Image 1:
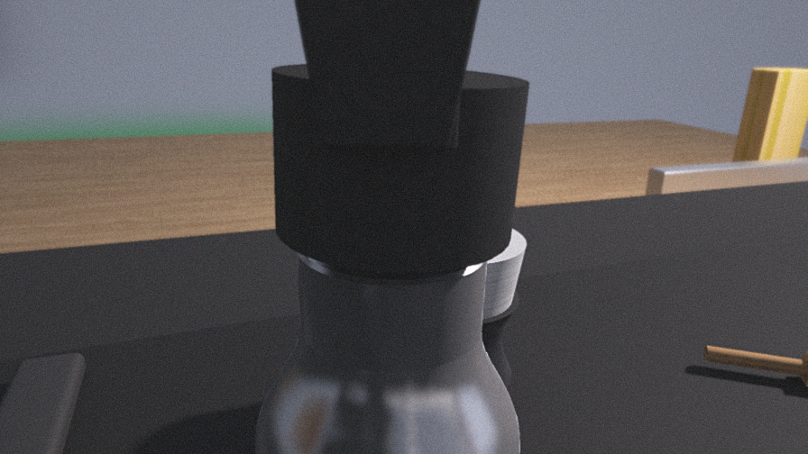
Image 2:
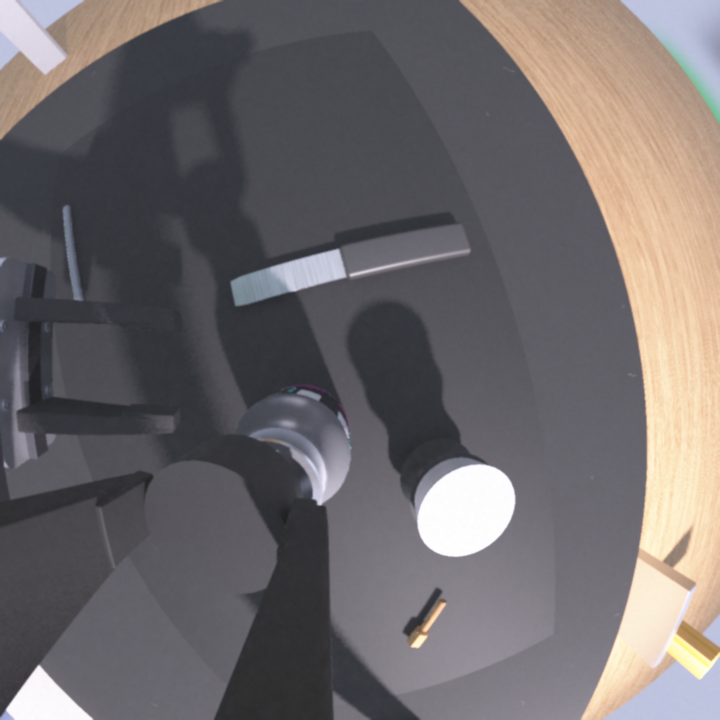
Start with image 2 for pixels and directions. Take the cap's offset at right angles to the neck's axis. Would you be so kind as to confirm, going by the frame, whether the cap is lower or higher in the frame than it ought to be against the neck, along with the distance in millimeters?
Higher, 0.6 mm

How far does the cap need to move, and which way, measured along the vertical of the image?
0.6 mm toward the bottom

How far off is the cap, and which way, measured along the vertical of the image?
0.6 mm toward the top

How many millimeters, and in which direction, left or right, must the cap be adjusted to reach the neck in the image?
8.3 mm, right

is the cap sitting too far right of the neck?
no

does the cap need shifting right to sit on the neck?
yes
